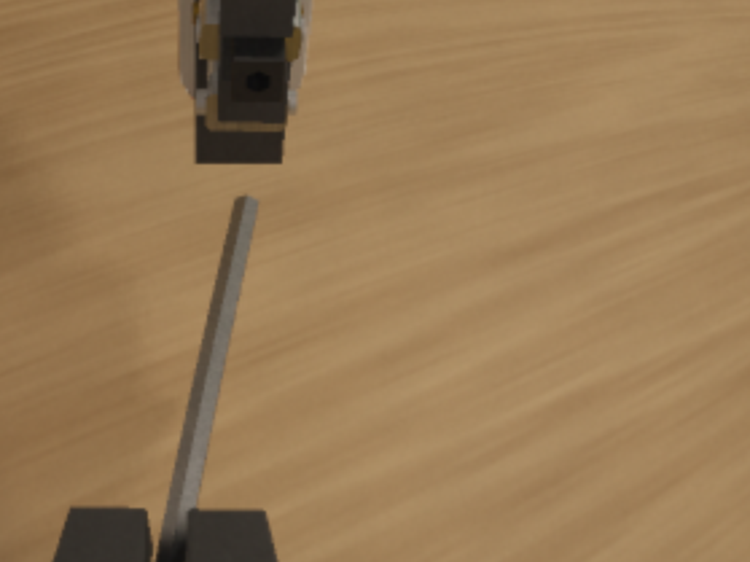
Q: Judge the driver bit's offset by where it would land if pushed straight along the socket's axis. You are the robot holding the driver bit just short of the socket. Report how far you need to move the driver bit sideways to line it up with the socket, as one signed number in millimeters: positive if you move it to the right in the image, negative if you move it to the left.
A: +1.8 mm
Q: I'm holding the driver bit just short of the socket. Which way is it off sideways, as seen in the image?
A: Left.
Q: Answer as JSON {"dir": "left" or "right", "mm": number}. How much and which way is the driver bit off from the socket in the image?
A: {"dir": "left", "mm": 1.8}
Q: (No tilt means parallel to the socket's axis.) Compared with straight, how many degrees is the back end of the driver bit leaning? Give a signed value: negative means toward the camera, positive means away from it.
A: +6°
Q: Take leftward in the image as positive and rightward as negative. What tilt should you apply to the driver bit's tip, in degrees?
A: 11°
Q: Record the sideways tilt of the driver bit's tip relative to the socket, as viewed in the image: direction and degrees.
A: Right, 11°
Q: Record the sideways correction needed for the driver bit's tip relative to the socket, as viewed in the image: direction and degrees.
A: Left, 11°
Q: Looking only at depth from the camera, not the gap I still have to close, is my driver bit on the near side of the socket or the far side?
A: It's on the far side.
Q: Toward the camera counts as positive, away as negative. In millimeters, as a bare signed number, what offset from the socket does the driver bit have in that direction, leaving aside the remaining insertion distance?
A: -6.8
